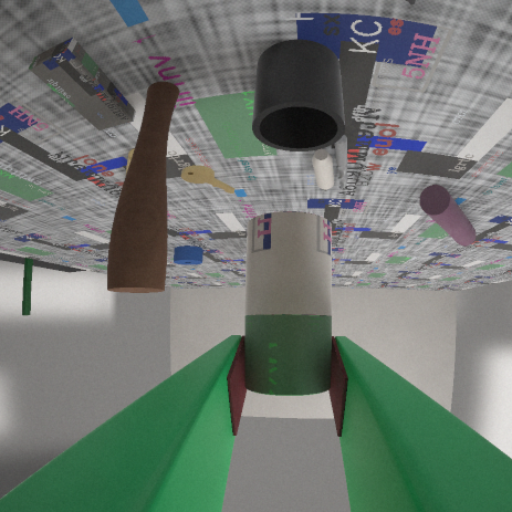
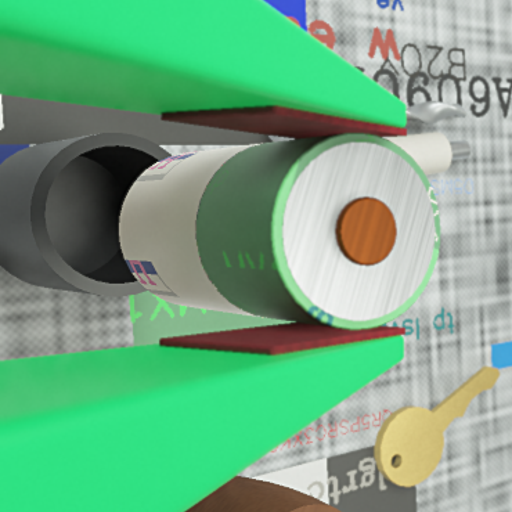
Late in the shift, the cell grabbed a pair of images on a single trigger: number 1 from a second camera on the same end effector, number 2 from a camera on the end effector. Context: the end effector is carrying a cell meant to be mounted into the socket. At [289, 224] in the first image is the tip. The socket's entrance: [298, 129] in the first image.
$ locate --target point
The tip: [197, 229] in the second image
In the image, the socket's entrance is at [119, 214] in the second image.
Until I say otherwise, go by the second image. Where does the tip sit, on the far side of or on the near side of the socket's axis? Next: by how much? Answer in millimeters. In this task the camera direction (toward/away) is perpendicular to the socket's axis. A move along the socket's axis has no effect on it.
2 mm to the near side
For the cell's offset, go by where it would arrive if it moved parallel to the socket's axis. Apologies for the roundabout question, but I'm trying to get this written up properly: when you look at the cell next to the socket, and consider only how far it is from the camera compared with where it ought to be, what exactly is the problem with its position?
It's too close to the camera
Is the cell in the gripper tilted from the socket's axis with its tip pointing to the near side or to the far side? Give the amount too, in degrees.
1° to the far side
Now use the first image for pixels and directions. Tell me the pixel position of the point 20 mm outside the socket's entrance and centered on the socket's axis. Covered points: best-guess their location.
[298, 178]
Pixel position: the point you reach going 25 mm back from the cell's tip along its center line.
[288, 304]
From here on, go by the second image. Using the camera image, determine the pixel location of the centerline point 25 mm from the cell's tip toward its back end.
[270, 230]
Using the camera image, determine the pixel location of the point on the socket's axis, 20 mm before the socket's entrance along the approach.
[163, 214]
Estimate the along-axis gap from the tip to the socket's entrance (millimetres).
37
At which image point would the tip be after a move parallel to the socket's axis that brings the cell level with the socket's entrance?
[111, 228]
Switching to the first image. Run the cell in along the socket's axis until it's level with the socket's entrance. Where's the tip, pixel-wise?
[290, 127]
